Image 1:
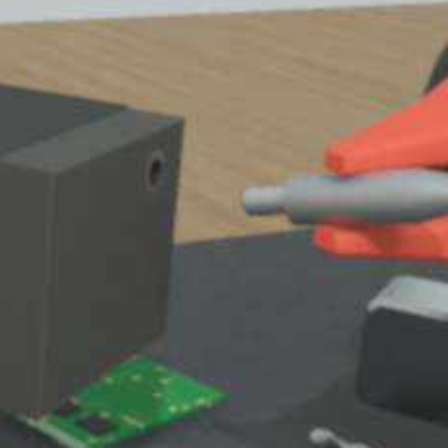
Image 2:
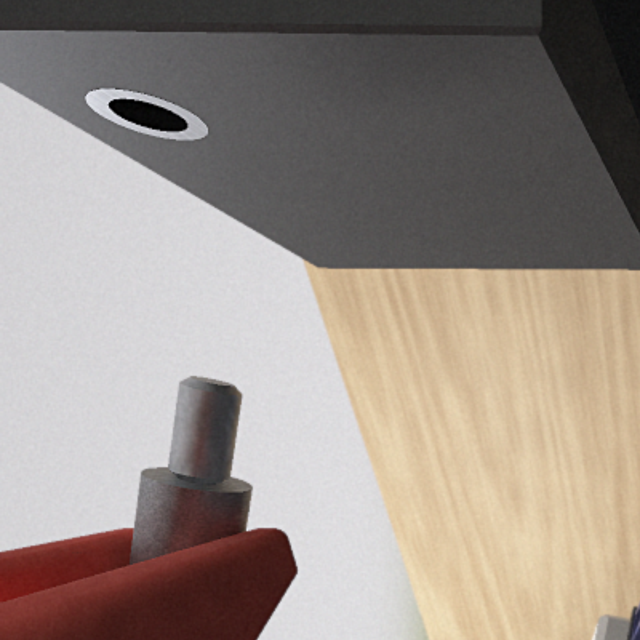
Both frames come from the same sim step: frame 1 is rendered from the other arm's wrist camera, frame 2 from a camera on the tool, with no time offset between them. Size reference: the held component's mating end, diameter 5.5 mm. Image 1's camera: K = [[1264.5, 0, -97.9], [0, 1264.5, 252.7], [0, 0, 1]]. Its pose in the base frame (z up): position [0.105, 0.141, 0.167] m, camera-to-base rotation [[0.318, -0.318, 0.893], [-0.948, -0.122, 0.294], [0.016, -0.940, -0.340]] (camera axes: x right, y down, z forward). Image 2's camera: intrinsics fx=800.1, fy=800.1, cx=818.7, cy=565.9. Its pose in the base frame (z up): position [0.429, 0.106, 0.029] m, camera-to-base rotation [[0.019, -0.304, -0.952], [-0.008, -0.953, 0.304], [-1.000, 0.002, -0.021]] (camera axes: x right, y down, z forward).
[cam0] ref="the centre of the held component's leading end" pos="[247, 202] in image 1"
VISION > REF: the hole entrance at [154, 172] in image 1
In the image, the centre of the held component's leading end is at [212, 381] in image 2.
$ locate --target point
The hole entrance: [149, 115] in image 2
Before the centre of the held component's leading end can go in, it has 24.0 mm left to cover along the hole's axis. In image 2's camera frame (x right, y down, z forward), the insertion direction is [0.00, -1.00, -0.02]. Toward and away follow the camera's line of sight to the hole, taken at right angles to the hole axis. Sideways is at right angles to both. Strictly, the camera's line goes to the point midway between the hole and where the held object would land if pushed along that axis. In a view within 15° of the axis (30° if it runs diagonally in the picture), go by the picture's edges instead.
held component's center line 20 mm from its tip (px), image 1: [341, 198]
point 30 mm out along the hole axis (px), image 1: [292, 199]
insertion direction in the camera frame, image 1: [-0.79, -0.22, 0.57]
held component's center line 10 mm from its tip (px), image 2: [200, 470]
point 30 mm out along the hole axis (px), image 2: [154, 425]
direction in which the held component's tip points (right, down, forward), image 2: [0.27, -0.95, -0.17]
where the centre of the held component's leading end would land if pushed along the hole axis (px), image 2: [208, 156]
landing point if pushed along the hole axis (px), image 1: [137, 179]
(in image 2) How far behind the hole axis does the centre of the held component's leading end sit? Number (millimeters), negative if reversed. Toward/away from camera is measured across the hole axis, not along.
6.5
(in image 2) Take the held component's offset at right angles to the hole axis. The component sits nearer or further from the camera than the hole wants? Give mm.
Further, 6.5 mm.
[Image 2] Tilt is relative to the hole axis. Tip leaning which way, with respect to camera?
Toward the camera.
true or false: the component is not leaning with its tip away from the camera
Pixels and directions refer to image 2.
true
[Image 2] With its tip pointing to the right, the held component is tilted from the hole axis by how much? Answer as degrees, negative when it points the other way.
6.7
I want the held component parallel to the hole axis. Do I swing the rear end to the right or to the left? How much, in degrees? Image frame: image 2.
right, 6.7°
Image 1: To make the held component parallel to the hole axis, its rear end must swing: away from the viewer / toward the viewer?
away
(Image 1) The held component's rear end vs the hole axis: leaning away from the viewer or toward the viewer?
toward
